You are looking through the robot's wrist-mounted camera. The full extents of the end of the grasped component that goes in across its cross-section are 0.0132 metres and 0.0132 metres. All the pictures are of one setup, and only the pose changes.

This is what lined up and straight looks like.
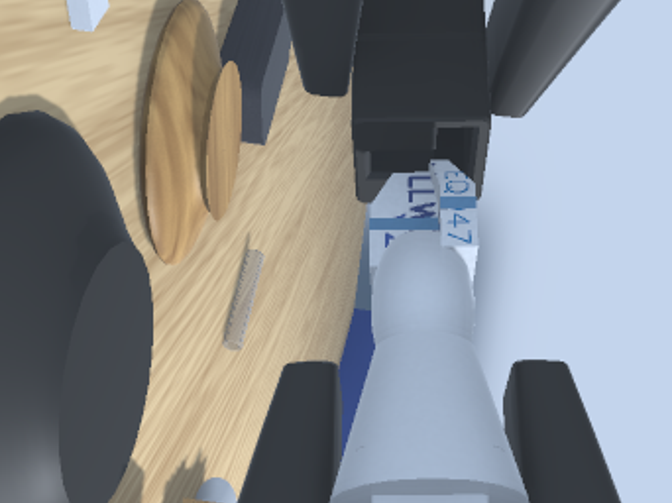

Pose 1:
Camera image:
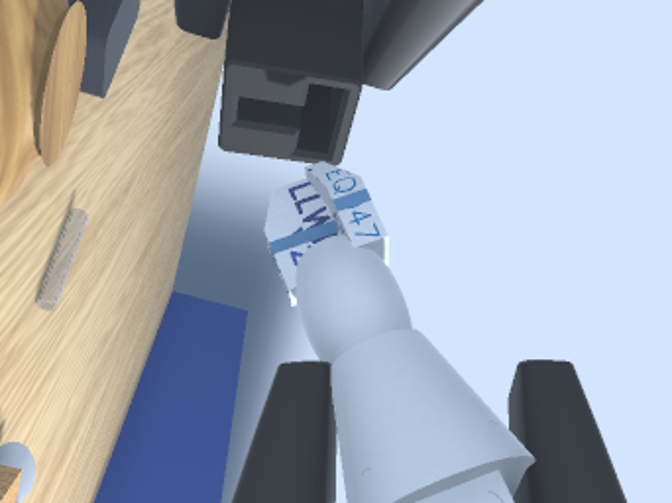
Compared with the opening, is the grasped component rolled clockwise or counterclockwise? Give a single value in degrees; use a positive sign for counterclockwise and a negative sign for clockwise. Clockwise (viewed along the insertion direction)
13.4
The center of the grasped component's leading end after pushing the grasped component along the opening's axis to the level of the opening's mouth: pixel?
(301, 122)

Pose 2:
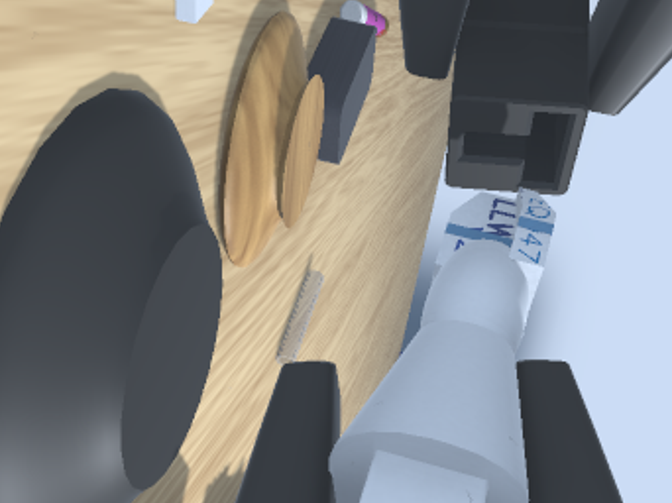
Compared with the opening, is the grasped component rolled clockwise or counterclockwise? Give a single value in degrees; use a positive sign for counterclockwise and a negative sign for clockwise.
-3.7
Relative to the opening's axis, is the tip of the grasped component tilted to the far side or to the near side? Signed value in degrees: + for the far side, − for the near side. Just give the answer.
5.8
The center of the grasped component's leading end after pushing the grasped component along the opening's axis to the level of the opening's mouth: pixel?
(507, 168)

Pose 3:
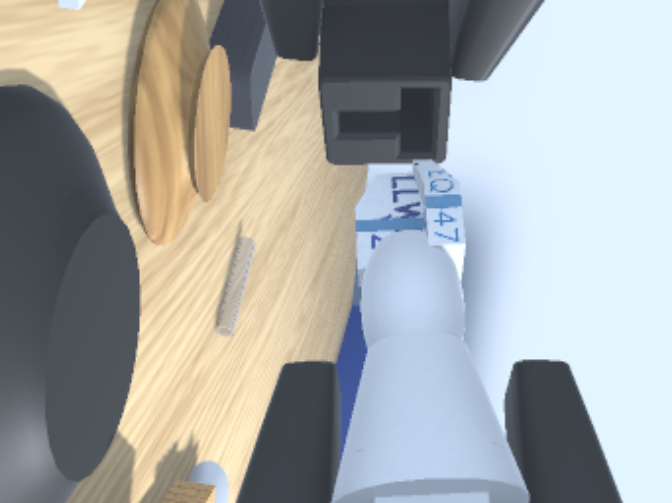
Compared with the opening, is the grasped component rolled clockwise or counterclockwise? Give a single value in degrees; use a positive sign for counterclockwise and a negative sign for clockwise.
0.0
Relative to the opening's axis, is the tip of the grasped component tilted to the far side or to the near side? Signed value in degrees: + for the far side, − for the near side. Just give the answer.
0.0
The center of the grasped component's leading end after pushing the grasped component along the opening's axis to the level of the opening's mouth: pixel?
(402, 115)
